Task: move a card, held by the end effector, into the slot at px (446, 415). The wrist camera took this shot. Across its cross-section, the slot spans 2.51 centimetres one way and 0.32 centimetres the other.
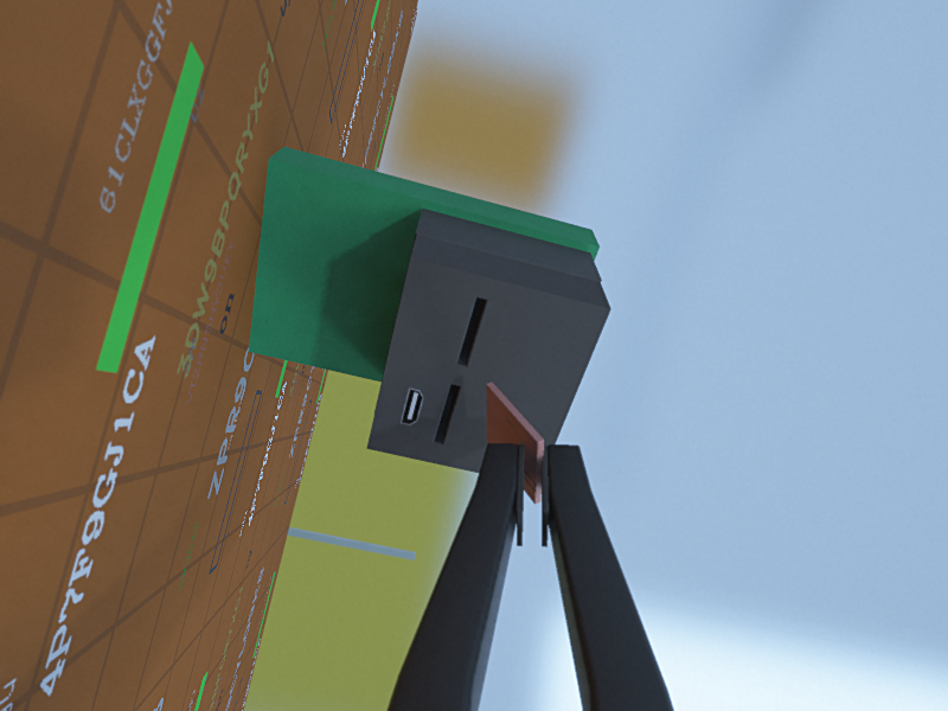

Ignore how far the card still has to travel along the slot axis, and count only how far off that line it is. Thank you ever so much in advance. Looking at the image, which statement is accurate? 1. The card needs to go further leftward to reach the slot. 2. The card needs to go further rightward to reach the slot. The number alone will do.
1
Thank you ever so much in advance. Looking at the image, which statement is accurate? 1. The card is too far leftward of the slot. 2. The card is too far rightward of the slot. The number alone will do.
2
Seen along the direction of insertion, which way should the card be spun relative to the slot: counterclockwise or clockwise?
It should be spun clockwise.
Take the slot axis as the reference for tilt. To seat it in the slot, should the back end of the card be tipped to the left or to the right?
left
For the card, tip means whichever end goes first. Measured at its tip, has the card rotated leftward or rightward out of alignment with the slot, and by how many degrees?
Leftward, 27°
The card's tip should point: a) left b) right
b
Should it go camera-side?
No.
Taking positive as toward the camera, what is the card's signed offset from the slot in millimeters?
+10 mm
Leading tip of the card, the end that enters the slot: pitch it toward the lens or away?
Away
